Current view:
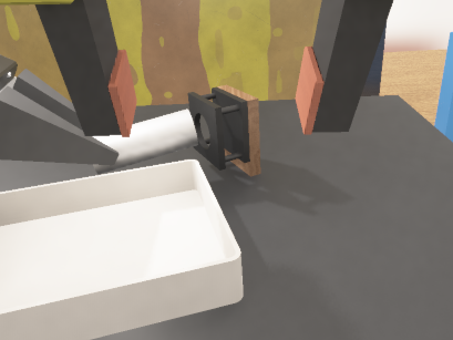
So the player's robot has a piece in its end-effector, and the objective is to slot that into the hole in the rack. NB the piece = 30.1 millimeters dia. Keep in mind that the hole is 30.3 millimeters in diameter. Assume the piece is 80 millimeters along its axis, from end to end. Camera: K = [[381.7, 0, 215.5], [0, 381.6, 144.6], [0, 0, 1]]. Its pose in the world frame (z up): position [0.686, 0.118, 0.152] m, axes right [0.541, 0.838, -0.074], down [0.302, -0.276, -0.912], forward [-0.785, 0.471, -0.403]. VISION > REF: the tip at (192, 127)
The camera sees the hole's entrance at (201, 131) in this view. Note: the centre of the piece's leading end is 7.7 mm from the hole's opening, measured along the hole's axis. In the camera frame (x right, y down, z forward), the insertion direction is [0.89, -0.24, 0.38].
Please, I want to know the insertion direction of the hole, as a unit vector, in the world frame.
[0.11, 0.99, 0.00]

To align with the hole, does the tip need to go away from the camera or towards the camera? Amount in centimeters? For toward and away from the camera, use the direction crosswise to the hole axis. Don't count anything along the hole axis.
Hard to tell from this view: somewhere between 0.20 cm towards and 0.90 cm away. A closer look or another angle would help.

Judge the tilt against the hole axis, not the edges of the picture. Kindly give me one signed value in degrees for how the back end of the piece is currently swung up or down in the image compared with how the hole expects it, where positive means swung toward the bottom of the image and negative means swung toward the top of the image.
+2.4°

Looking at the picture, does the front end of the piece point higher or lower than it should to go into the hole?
higher

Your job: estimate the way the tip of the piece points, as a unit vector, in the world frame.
[0.31, 0.94, 0.13]

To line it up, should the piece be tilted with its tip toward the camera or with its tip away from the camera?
Tilt it 13.3° with its tip away from the camera.

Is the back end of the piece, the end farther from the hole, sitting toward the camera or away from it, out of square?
Away from it

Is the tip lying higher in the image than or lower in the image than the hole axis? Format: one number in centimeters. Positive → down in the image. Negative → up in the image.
-0.50

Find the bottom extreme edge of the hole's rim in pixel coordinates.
(206, 149)

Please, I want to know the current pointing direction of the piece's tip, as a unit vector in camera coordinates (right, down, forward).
[0.95, -0.28, 0.15]

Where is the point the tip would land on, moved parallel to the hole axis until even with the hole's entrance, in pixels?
(201, 125)

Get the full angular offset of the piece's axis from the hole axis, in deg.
13.6°
